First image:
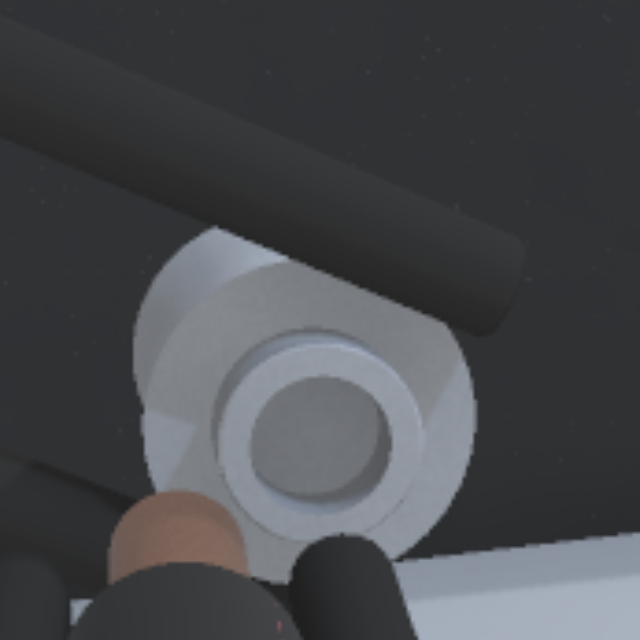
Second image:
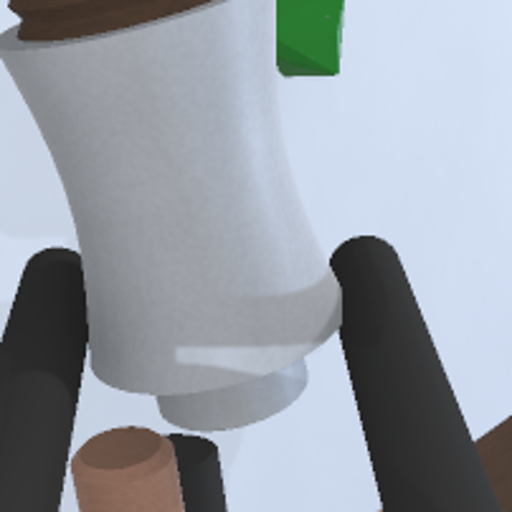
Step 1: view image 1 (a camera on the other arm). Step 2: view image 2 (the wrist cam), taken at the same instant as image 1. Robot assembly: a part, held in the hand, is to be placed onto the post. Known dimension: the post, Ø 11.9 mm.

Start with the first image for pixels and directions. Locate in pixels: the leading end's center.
[320, 446]
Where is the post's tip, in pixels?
[177, 549]
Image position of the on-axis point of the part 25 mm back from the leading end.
[290, 390]
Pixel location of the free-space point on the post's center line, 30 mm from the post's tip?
[171, 442]
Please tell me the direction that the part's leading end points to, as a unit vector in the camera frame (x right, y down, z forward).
[0.04, 0.27, -0.96]
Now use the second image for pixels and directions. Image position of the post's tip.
[120, 447]
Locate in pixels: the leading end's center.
[233, 392]
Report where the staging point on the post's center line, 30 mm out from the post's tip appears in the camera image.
[73, 197]
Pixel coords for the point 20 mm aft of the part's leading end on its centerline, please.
[193, 237]
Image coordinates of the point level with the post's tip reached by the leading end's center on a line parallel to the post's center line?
[234, 400]
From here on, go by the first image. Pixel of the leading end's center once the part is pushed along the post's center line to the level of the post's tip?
[321, 449]
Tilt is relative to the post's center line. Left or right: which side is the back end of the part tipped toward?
Left
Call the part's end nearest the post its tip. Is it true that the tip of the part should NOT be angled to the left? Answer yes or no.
no
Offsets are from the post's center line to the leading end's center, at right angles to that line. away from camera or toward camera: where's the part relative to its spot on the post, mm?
toward camera, 6.9 mm
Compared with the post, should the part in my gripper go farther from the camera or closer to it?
It should go farther from the camera.
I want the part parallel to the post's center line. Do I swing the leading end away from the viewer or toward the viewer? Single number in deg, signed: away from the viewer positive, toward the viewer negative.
5
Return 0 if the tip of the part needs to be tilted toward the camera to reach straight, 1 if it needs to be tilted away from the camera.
1
